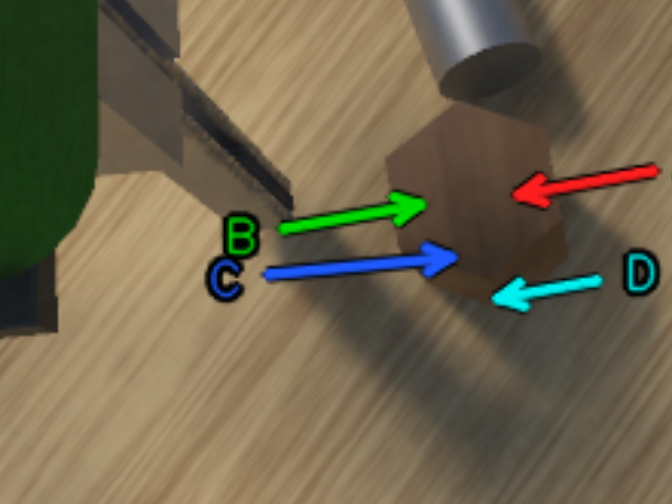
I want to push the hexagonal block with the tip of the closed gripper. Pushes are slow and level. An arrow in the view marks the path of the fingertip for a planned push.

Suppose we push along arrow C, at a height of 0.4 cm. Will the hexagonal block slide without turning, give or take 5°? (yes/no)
no
